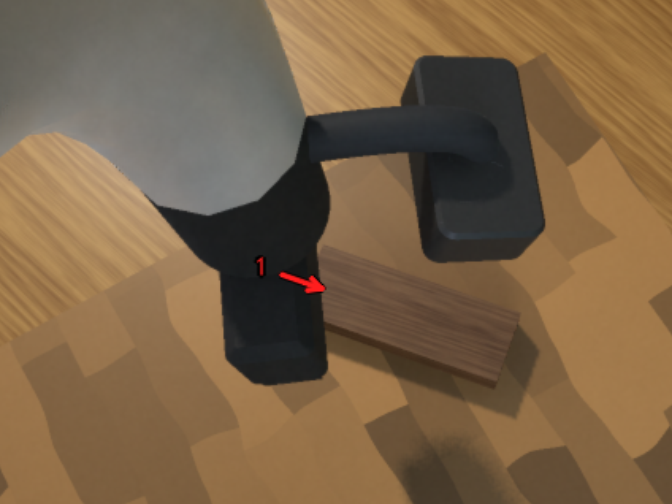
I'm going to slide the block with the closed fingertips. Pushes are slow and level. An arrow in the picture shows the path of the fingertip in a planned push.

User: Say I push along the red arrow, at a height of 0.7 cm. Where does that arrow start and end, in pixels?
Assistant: From (281, 274) to (321, 288)

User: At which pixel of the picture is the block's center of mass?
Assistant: (409, 317)

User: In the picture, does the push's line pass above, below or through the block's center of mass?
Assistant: Through it

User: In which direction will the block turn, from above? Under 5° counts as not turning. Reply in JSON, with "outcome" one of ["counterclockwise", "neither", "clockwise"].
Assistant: {"outcome": "neither"}
